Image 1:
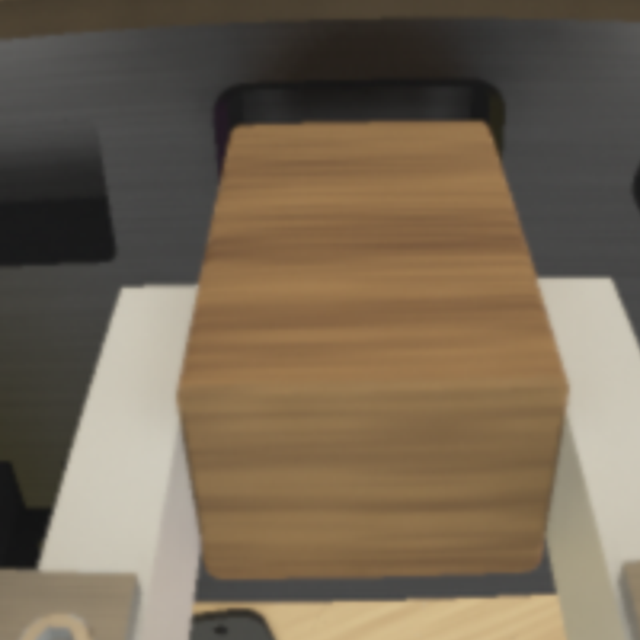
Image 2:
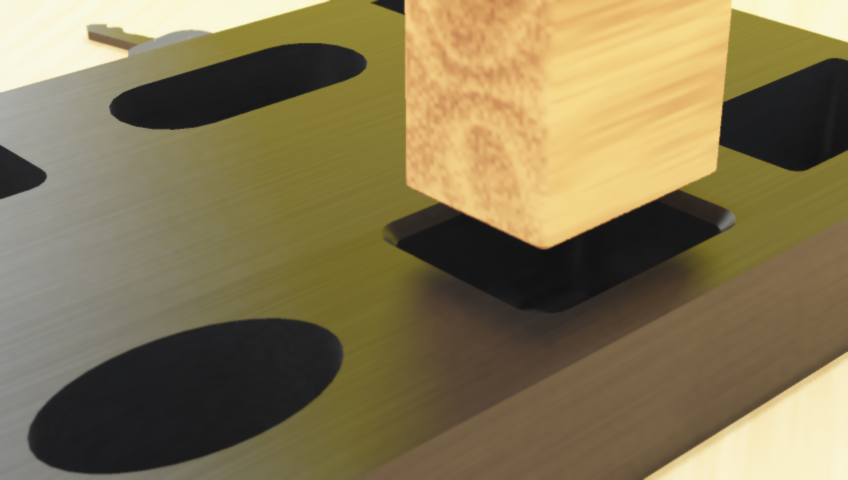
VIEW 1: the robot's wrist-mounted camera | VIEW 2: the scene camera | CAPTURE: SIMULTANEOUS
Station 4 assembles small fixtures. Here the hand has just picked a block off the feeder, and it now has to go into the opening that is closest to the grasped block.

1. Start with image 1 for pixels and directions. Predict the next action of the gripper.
It's lined up and straight, so guide it straight in.
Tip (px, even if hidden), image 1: (361, 205)
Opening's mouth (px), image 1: (360, 183)
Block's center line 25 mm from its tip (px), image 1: (365, 301)
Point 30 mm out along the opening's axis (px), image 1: (365, 292)
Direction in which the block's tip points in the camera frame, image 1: [0.00, -0.60, 0.80]
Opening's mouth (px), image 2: (560, 225)
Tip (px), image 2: (562, 179)
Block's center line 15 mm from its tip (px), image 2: (567, 78)
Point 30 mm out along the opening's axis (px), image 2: (569, 21)
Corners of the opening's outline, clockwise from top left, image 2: (386, 232), (575, 155), (731, 218), (542, 310)
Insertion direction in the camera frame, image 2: [0.00, 0.89, 0.45]
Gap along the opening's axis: 7.0 mm
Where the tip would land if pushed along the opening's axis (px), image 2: (560, 225)
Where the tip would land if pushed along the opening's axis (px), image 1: (360, 183)

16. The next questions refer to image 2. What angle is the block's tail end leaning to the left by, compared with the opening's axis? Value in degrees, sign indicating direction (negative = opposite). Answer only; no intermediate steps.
0
